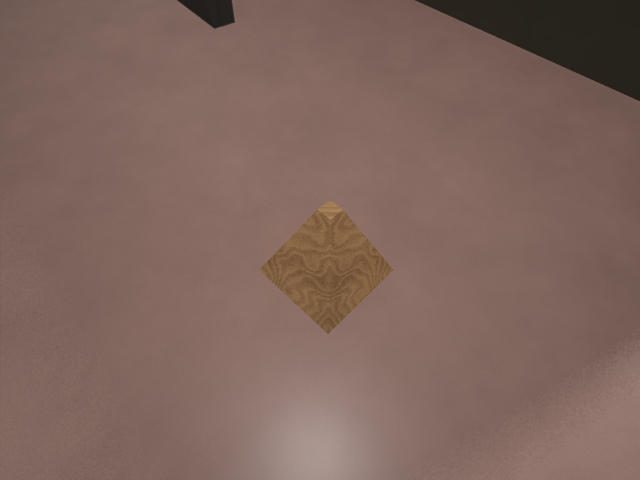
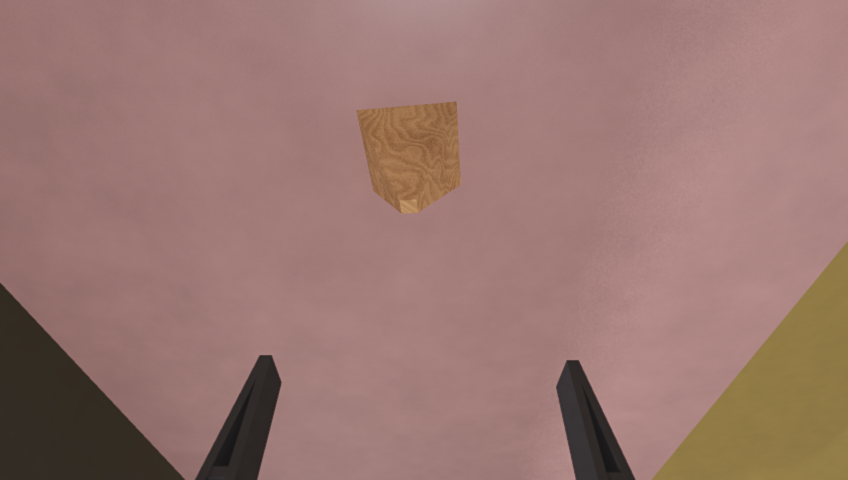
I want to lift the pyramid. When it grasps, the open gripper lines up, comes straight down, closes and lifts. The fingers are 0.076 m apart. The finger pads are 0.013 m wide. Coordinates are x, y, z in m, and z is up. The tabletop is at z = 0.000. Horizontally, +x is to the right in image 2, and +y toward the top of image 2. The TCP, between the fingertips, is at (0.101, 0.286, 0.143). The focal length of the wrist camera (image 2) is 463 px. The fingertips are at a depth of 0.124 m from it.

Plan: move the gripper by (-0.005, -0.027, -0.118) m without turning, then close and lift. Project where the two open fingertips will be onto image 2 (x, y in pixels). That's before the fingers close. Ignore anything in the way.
(335, 188) and (489, 190)

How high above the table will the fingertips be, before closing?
0.025 m

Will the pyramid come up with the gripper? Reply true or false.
true
